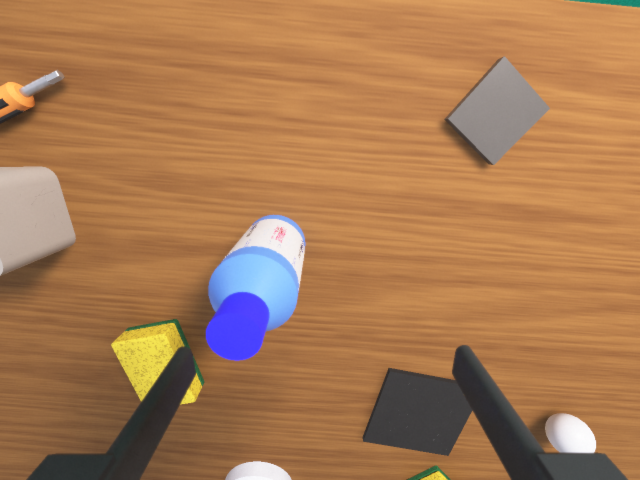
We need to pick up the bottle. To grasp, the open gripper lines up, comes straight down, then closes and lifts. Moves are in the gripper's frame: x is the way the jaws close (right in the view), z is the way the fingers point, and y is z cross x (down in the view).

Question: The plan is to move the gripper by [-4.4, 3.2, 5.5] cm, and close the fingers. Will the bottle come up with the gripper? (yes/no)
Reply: no

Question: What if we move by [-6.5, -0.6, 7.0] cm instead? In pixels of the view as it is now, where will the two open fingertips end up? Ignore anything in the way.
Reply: [134, 269] and [294, 268]

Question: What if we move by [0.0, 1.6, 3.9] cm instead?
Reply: [230, 332] and [416, 331]
